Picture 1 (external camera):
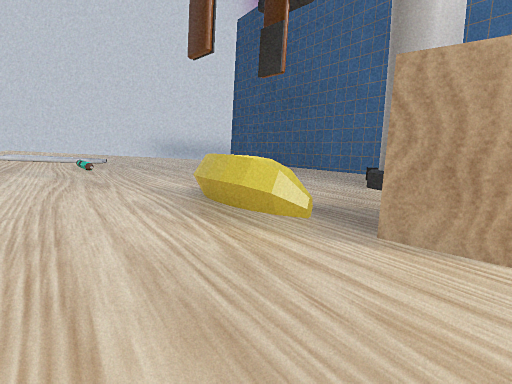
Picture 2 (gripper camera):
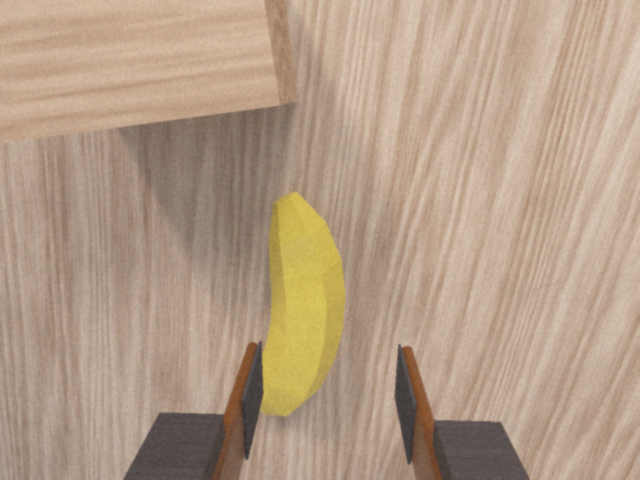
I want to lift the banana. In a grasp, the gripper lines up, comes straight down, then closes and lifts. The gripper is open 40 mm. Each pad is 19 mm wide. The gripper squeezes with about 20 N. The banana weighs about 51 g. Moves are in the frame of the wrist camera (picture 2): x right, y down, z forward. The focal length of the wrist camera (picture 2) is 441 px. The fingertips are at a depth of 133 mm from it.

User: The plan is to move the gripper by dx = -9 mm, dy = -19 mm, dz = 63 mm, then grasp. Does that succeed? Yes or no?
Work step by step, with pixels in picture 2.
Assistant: Open fingertips: (260, 282) and (350, 284)
Their height above the table: 6 mm
Way in: clear.
The fingers overlap it by 22 mm from their tips.
Width at the pads: 32 mm
Once gripped, the pads press on it head-on.
Weight: about 51 g
Center of mass: (299, 321), 15 mm horizontally from the middle of where it's gripped
The pads can hold that.
Answer: Yes
